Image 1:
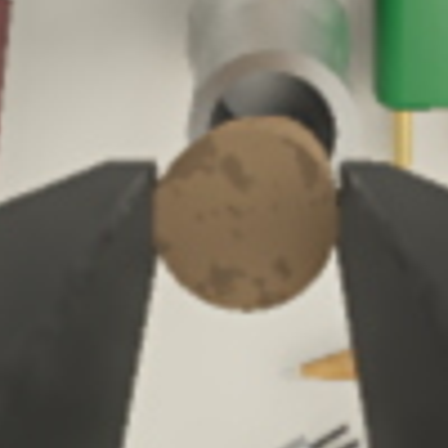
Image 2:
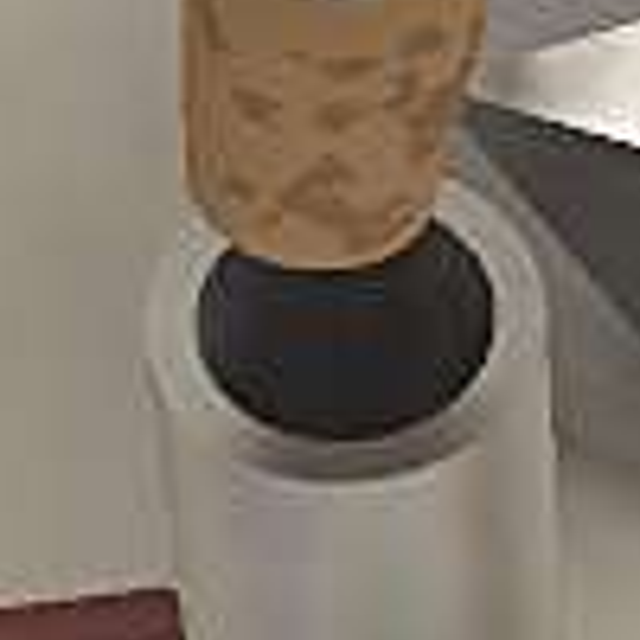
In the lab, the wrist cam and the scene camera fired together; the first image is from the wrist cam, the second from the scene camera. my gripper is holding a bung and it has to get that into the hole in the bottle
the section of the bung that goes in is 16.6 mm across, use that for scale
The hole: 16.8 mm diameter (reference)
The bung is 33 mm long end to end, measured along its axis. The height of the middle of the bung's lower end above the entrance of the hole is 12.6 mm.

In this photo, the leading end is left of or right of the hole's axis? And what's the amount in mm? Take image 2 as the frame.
Left, 1 mm
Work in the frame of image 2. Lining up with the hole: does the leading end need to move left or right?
Right
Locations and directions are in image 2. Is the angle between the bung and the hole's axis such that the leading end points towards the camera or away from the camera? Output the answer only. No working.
Towards
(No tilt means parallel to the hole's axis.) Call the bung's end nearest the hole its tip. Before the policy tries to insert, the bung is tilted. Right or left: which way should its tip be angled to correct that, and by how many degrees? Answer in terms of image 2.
Right, 9 degrees
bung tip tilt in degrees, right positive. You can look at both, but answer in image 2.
-9
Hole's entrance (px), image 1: (272, 133)
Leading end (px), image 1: (269, 172)
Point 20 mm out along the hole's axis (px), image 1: (275, 183)
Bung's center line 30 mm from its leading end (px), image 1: (247, 215)
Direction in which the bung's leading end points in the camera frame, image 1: [0.07, -0.11, 0.99]
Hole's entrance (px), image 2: (345, 318)
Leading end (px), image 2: (311, 179)
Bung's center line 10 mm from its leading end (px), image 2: (328, 46)
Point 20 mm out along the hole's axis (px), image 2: (325, 96)
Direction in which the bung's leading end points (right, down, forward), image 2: [-0.15, 0.67, 0.73]
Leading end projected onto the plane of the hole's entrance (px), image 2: (324, 315)
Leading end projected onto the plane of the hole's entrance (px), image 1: (268, 141)
